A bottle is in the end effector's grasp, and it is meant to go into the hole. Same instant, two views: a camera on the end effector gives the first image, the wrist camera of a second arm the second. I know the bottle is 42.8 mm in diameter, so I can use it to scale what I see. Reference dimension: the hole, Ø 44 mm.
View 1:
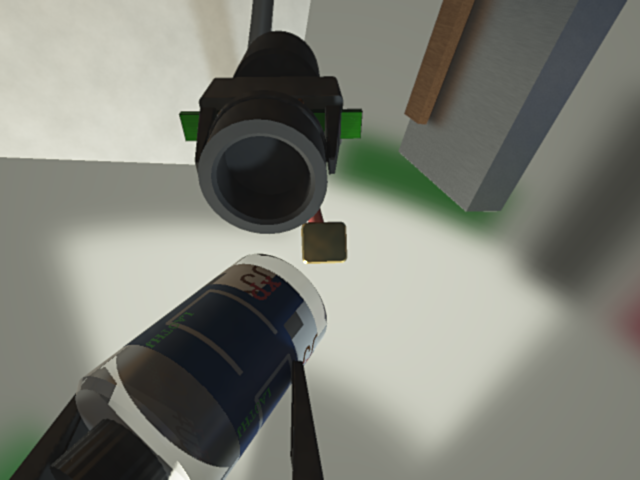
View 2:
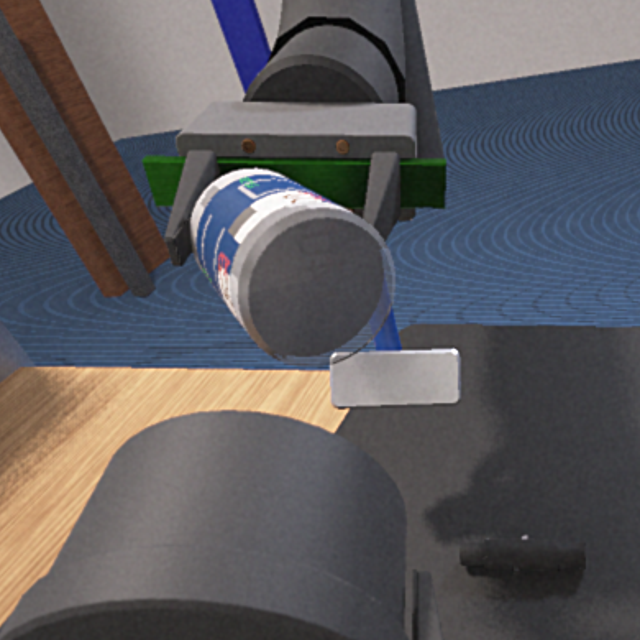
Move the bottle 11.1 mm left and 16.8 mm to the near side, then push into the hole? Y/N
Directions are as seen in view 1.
No. Tilt the bottle's rear end 30.4 degrees right and 4.3 degrees to the far side, pivoting on its leading end. Then make that move, and guide it straight in.
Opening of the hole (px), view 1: [264, 183]
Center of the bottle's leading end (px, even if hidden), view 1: [278, 301]
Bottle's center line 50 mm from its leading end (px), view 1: [177, 406]
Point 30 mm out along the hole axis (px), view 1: [258, 220]
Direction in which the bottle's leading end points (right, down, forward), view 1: [0.45, -0.45, 0.78]
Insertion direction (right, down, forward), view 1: [-0.05, -0.64, 0.77]
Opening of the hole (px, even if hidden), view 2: [260, 519]
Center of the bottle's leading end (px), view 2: [324, 294]
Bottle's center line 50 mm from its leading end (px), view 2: [267, 245]
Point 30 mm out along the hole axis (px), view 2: [286, 418]
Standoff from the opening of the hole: 56.7 mm
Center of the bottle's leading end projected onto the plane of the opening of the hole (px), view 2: [285, 455]
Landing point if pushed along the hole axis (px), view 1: [283, 215]

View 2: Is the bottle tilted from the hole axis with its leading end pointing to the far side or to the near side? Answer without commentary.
Near side

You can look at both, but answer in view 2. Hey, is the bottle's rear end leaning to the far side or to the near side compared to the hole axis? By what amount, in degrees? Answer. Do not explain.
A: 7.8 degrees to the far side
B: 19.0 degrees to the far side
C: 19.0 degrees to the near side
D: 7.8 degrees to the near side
B
